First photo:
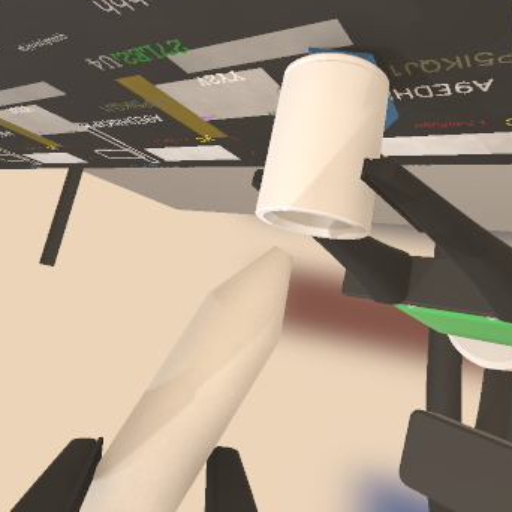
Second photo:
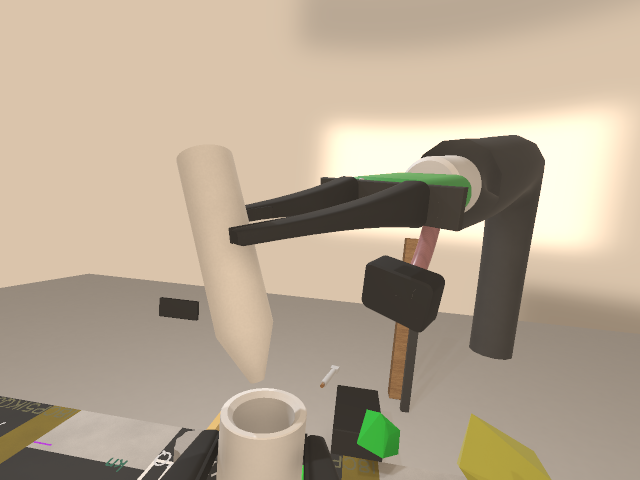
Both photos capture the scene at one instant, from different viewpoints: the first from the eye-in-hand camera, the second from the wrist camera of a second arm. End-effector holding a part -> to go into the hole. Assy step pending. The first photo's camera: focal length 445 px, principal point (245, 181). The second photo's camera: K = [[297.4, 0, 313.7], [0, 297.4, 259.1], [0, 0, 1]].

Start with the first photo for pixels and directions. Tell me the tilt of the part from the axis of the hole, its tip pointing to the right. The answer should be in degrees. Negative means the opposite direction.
22

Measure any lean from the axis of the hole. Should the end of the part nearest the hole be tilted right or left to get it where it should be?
left

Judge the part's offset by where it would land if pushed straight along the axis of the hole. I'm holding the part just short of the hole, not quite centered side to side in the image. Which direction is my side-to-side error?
Leftward.

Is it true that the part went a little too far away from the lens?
No

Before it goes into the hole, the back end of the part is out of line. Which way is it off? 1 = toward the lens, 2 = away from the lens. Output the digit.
2

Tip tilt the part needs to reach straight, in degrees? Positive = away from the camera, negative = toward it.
+4°
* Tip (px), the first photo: (284, 251)
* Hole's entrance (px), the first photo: (310, 225)
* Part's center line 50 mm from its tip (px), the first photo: (181, 415)
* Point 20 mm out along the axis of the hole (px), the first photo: (298, 296)
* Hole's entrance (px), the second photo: (264, 409)
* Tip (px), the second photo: (257, 380)
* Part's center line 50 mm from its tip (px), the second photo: (228, 257)
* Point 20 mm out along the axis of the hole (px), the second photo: (268, 358)
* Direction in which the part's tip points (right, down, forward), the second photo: [0.25, 0.96, -0.09]
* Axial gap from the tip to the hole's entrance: 9 mm
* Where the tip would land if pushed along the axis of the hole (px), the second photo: (255, 402)
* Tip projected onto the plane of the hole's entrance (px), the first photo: (290, 220)
